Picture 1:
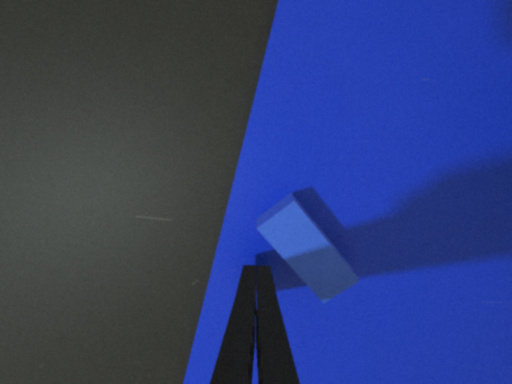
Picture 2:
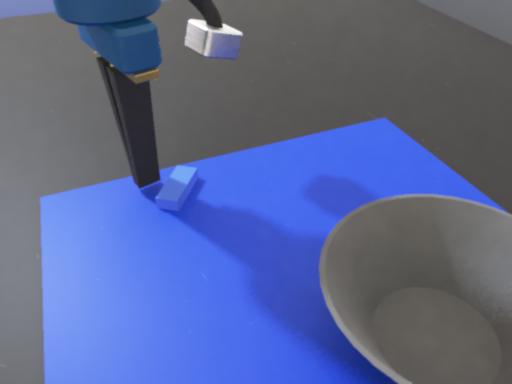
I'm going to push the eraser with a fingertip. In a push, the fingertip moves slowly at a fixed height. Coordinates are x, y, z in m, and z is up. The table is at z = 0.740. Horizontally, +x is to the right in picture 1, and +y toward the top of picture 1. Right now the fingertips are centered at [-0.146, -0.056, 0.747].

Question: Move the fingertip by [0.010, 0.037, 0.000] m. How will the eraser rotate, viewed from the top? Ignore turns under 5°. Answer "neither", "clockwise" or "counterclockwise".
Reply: clockwise
